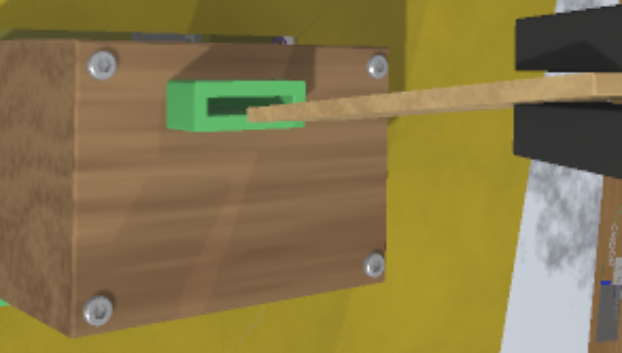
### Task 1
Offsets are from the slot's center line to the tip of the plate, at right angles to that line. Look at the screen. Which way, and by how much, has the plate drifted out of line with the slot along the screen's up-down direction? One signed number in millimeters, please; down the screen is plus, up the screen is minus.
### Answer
+1 mm
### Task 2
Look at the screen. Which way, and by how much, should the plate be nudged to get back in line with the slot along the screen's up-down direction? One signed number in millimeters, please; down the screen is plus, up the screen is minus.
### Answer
-1 mm
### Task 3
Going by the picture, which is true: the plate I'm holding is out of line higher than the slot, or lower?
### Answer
lower
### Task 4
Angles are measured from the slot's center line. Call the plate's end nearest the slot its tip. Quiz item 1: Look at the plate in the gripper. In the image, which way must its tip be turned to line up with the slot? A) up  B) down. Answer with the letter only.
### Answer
A
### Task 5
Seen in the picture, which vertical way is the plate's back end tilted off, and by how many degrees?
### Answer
Up, 5°
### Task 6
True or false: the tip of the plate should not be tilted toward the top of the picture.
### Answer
False
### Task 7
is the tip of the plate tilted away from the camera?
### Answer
yes
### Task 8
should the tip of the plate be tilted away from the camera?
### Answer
no
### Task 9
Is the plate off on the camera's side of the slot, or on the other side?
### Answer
the camera's side
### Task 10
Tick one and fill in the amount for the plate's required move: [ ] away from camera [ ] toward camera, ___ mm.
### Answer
Away from camera, 4 mm
